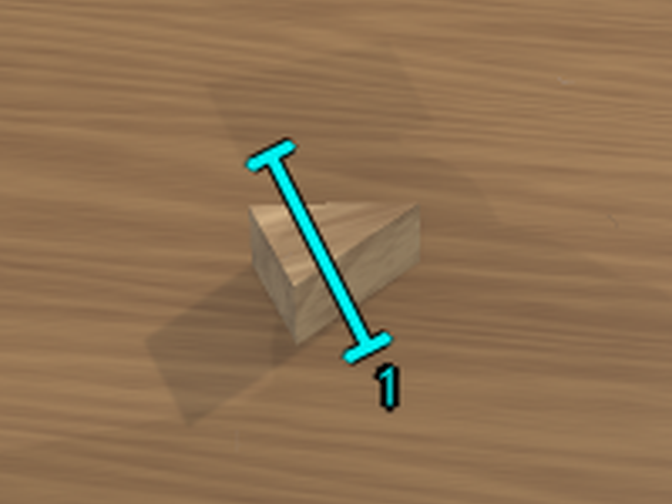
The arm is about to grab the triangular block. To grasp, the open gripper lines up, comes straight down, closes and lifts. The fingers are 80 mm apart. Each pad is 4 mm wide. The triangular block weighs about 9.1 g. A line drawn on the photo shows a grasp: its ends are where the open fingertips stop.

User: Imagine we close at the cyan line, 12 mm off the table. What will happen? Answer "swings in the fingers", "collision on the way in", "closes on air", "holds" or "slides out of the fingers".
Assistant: holds
